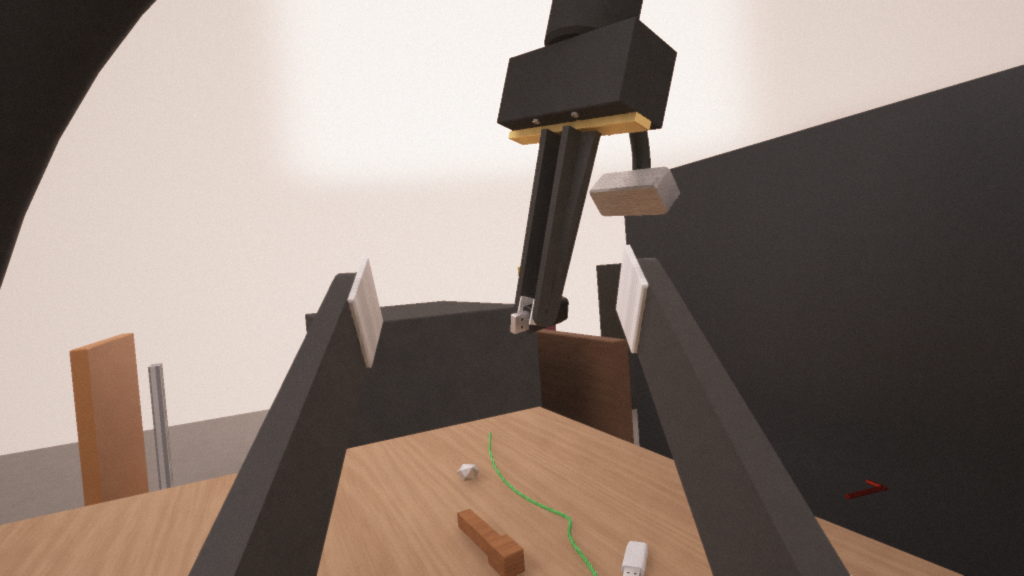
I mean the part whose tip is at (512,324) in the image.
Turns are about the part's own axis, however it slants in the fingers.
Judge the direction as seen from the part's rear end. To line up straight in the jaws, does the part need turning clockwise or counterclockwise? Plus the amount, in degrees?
8° clockwise
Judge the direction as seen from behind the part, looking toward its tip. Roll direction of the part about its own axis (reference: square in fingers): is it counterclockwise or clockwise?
Counterclockwise
